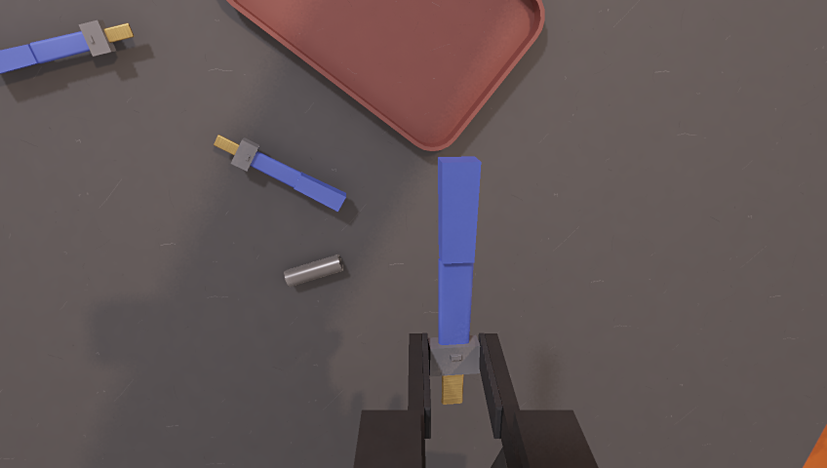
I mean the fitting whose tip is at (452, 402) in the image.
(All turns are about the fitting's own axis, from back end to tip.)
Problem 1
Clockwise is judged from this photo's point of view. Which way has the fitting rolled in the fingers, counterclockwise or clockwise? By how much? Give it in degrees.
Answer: 6.4° counterclockwise
